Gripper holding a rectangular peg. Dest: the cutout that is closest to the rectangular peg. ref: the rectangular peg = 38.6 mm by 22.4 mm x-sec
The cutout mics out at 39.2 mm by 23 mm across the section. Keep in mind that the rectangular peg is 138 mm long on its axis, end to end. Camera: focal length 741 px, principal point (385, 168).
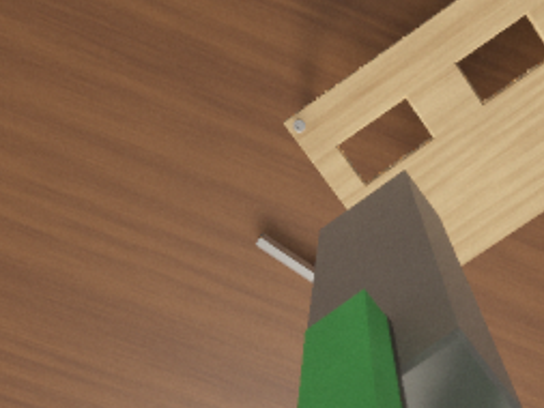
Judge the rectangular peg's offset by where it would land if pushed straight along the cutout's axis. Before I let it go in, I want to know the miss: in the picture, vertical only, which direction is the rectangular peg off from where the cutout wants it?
Down

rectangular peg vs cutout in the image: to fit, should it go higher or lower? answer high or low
high

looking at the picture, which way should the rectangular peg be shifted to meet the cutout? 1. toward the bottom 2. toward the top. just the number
2

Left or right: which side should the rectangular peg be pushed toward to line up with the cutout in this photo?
right

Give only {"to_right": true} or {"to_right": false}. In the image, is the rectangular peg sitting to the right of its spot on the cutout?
{"to_right": false}

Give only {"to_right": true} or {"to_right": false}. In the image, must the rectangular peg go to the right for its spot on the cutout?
{"to_right": true}
